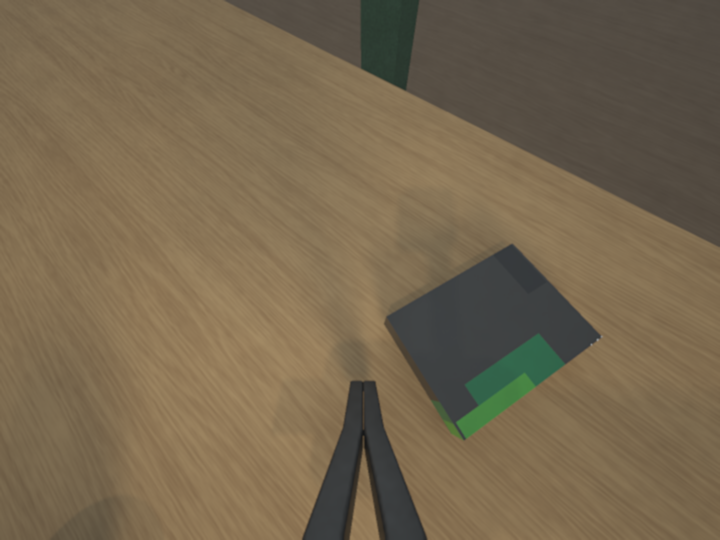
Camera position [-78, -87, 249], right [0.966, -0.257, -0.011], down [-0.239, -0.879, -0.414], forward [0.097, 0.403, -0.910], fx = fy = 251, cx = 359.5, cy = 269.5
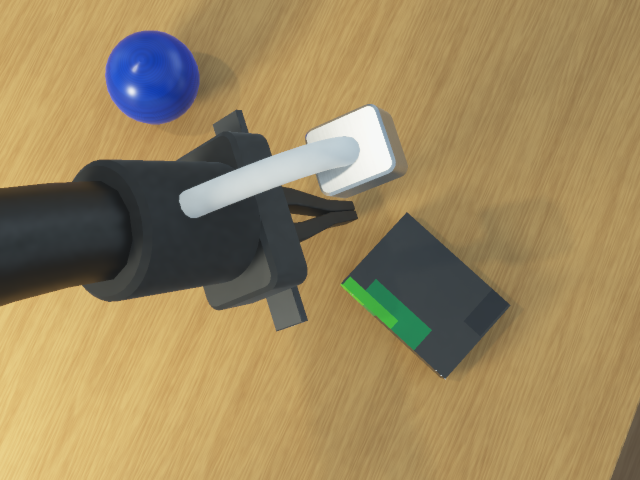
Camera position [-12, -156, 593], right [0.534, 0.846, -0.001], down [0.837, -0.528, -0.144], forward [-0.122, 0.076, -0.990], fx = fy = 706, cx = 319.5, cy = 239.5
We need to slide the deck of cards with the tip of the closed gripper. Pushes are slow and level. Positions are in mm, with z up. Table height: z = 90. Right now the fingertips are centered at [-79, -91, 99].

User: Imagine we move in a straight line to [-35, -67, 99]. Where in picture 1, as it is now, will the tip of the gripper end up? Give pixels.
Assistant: [424, 327]

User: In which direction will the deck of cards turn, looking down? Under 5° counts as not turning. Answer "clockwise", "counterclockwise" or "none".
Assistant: clockwise
